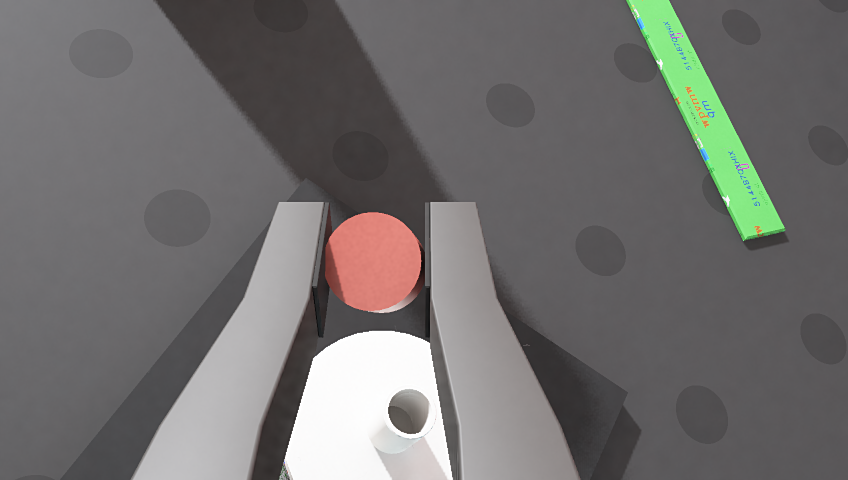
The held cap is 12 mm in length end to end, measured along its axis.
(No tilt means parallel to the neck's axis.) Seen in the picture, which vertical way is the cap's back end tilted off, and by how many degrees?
Down, 18°
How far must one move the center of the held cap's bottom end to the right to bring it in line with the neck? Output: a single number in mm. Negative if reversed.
+11
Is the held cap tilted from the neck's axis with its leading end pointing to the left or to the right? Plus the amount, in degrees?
right, 20°
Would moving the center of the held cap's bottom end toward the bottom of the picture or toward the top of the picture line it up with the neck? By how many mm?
down, 19 mm
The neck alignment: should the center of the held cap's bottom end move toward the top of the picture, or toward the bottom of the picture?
down
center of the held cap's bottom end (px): (382, 267)
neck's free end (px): (410, 411)
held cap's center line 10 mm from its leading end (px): (373, 262)
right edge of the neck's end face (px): (436, 412)
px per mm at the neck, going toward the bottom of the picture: 5.1
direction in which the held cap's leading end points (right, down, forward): [0.09, 0.12, 0.99]
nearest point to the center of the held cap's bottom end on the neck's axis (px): (445, 379)
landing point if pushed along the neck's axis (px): (356, 312)
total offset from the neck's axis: 22 mm
